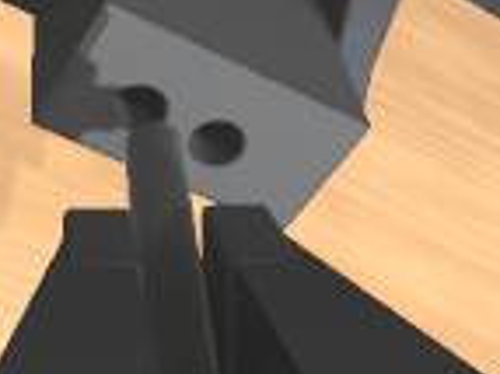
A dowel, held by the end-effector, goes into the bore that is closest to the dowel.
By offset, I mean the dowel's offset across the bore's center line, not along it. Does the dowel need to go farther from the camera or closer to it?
Farther from the camera, by 1.0 mm.
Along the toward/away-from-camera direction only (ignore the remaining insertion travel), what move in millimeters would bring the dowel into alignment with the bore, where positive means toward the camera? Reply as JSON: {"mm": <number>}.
{"mm": -1.0}
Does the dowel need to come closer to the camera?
No.
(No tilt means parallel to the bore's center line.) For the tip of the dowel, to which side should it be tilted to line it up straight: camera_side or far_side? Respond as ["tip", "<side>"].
["tip", "camera_side"]
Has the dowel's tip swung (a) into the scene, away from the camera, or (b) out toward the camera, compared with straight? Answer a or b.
a
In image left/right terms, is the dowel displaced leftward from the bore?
No
